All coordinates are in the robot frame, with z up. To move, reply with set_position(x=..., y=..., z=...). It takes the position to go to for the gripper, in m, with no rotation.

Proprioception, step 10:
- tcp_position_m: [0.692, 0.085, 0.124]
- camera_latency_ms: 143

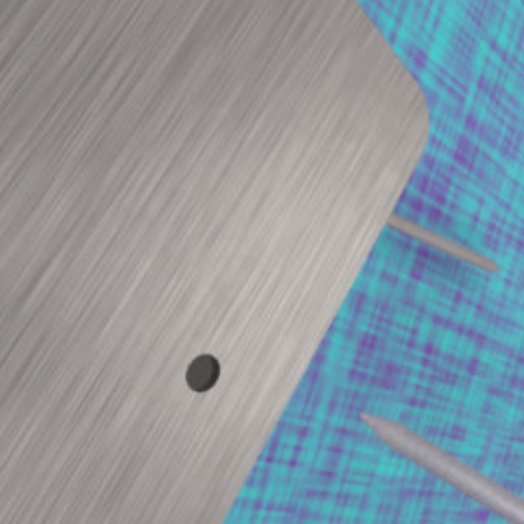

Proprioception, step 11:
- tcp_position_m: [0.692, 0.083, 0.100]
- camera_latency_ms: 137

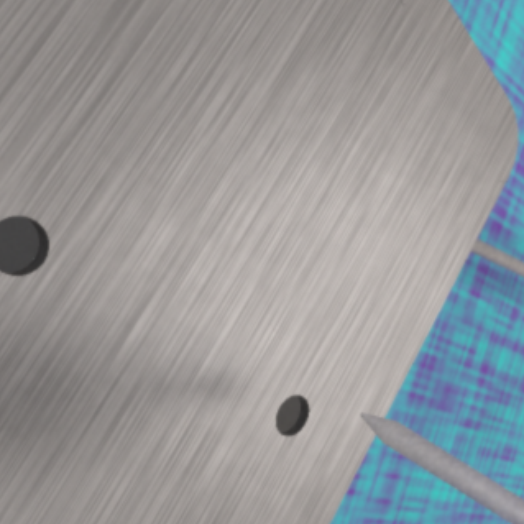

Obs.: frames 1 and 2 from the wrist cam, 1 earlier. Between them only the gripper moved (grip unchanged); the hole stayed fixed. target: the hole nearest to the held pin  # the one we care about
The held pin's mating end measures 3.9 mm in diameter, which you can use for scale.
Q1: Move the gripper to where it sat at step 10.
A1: set_position(x=0.692, y=0.085, z=0.124)
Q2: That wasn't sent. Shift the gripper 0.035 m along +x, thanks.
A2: set_position(x=0.727, y=0.083, z=0.100)
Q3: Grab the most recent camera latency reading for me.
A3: 137 ms
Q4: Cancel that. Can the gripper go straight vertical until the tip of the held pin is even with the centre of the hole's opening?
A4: set_position(x=0.692, y=0.083, z=0.088)
